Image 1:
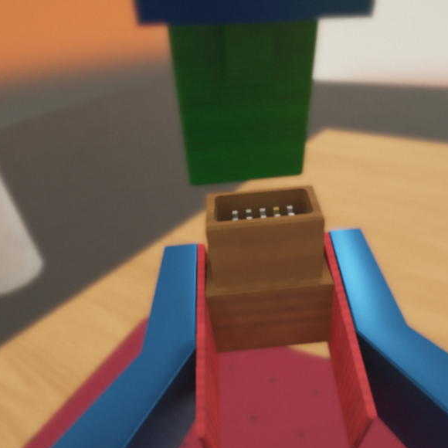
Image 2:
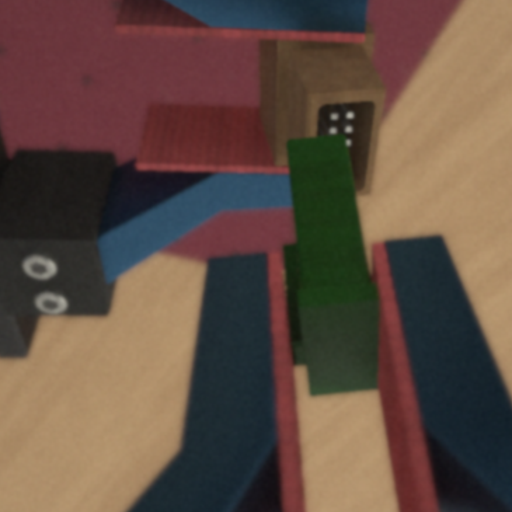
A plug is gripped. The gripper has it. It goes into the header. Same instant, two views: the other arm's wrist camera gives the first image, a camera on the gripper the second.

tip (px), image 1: (243,166)
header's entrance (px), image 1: (262,204)
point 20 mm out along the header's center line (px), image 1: (251,41)
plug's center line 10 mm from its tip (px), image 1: (241,77)
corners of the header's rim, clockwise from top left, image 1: (214,196), (306,187), (314,213), (213,222)
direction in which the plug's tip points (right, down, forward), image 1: [-0.02, 0.66, 0.75]
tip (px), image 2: (318,180)
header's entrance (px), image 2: (342,150)
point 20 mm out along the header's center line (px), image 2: (390,259)
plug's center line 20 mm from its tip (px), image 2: (337,318)
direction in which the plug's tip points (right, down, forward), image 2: [-0.09, -0.78, 0.62]
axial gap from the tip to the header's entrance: 8.2 mm
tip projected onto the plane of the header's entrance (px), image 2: (302,139)
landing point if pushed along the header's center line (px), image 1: (249,225)

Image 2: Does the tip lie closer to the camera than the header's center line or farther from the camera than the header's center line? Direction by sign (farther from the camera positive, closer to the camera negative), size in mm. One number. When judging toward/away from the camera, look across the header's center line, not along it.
-4.0

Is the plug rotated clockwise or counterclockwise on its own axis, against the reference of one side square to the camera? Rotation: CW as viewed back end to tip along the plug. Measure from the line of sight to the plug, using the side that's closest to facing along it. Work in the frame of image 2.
clockwise

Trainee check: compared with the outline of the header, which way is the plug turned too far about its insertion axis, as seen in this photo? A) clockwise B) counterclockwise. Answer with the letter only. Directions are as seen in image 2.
B

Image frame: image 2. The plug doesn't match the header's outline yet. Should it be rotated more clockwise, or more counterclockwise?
It should be rotated more clockwise.

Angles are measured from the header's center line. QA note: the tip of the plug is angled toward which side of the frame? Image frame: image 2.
Right

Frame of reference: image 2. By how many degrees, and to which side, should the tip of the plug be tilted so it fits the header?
9° to the left
